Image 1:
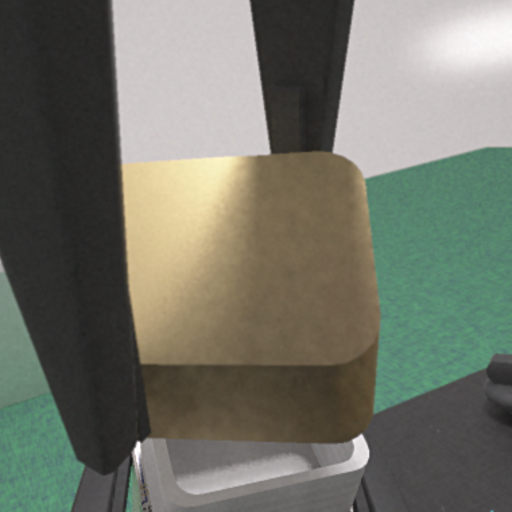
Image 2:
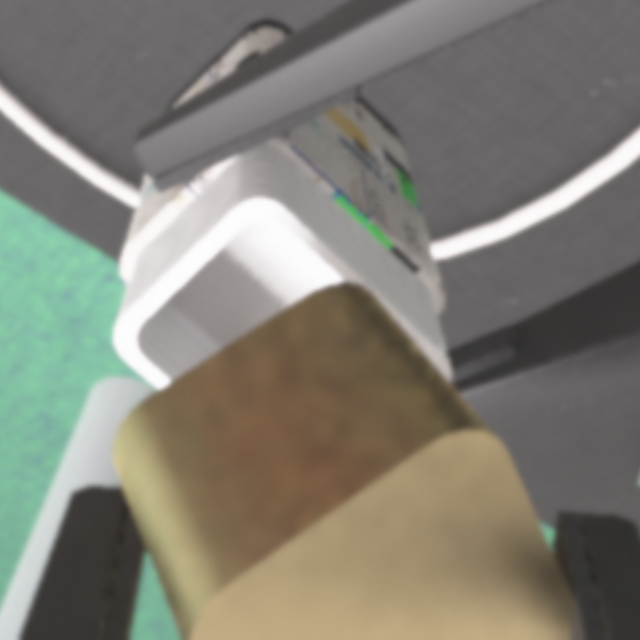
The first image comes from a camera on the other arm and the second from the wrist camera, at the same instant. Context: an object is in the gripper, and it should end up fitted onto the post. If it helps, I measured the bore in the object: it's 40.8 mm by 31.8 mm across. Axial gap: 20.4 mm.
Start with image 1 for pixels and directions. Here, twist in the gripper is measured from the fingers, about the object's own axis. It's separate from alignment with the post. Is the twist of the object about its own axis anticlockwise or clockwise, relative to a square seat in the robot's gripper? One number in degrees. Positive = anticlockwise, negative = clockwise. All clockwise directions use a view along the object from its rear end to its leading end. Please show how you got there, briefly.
Across its leading end, its midline runs from (123, 339) to (367, 339)
Square in the fingers, that would run from (144, 291) to (357, 398)
So it's rolled about 28° anticlockwise
So: 28
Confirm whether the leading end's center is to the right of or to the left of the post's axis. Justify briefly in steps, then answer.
Leading end at (240, 339), post at (250, 414)
Gap along the axis ≈ 20.4 mm
Pushed straight on, it lands at (230, 413)
Its miss has a component of 19.5 px to the left
Scale that way ≈ 5.18 px/mm
Offset = 19.5 / 5.18 = 3.8 mm
So: left
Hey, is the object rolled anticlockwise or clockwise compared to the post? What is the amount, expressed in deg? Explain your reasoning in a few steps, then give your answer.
Across its leading end, its midline runs from (123, 339) to (367, 339)
Matched to the post, that would run from (123, 380) to (355, 299)
So it's rolled about 21° clockwise
So: 21° clockwise
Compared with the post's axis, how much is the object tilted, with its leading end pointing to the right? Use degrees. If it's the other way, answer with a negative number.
11
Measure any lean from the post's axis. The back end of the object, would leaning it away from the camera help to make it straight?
Yes
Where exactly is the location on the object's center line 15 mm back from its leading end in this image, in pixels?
(227, 296)
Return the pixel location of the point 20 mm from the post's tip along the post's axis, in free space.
(261, 342)
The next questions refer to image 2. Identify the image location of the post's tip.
(284, 356)
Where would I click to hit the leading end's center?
(301, 471)
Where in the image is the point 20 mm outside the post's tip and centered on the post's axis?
(285, 444)
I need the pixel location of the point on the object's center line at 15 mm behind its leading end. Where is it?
(353, 558)
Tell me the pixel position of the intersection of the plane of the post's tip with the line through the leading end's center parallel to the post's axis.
(298, 378)
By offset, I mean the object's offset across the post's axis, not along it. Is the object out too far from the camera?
Yes
